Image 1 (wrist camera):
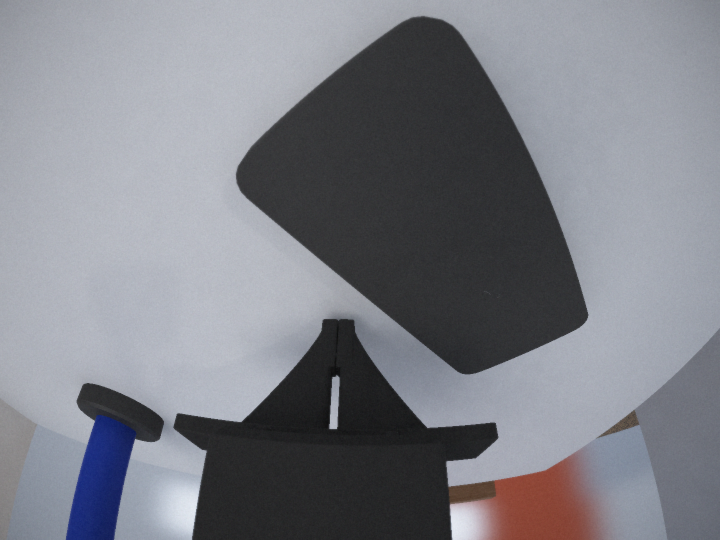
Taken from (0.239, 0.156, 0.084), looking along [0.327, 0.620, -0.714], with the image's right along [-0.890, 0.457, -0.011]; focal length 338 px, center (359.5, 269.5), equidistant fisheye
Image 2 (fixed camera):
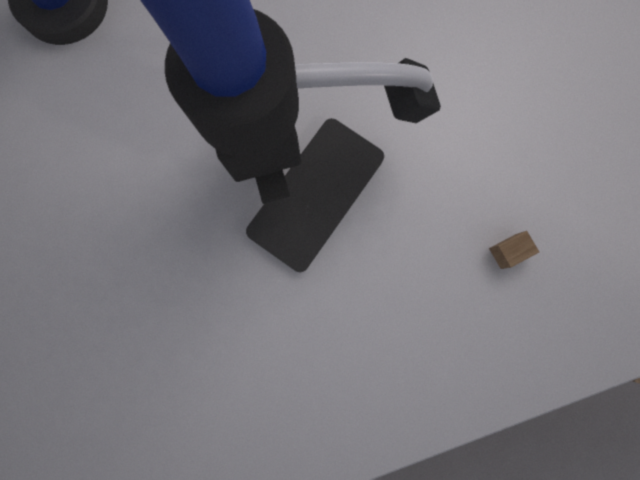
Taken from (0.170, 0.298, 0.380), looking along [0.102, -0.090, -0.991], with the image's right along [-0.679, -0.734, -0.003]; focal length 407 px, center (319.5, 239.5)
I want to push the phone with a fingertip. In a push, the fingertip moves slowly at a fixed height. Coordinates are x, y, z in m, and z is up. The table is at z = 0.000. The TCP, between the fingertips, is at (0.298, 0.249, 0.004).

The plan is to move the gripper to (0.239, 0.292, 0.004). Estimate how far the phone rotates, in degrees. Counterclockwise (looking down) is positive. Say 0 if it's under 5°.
21
